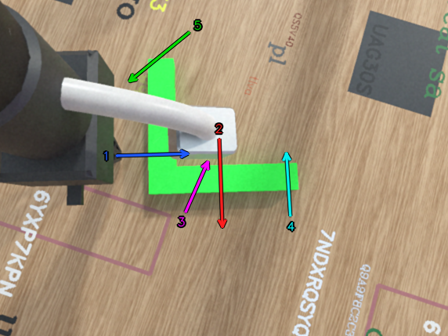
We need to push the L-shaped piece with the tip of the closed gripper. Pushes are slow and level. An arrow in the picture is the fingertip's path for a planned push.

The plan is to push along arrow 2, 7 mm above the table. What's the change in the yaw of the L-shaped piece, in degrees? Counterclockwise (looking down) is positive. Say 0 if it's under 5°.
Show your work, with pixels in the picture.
The push goes from (219, 139) to (222, 226).
In the picture, it goes mostly down.
The center of mass is at (196, 150).
The push's line passes right of the center of mass.
Pushing down, right of the center of mass, turns it clockwise.
Answer: -21
